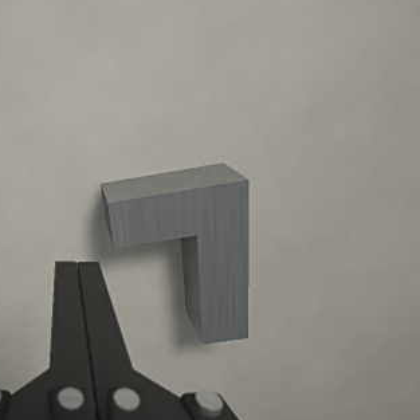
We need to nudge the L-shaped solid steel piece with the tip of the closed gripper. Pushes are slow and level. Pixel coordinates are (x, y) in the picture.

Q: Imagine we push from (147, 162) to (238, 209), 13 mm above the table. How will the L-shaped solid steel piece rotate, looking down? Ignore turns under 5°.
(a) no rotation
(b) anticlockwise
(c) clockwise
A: c
